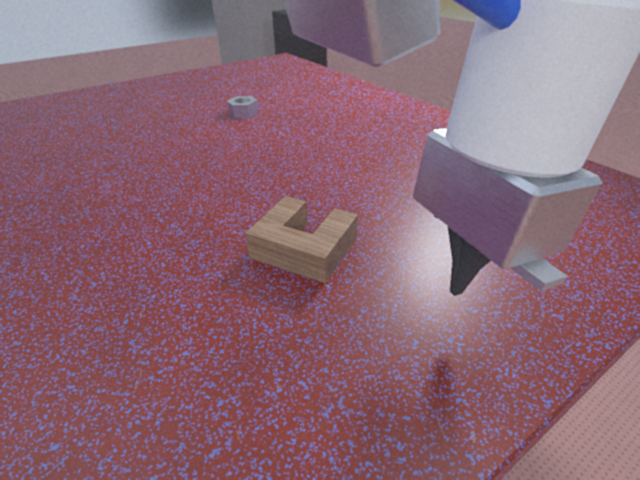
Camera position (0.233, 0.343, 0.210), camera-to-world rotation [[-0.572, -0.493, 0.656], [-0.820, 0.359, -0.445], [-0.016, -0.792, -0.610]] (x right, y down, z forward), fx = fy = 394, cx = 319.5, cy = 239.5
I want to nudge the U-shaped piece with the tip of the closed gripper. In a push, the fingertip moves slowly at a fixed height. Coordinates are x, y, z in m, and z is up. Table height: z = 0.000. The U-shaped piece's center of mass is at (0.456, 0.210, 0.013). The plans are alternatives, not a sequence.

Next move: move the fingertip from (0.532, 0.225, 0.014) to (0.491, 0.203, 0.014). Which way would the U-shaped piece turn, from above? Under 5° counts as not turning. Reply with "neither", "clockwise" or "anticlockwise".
clockwise

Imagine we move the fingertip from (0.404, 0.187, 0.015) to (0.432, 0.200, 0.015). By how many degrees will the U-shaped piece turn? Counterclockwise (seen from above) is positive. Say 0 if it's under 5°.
0

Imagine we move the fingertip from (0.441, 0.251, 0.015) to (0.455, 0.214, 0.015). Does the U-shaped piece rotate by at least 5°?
No.
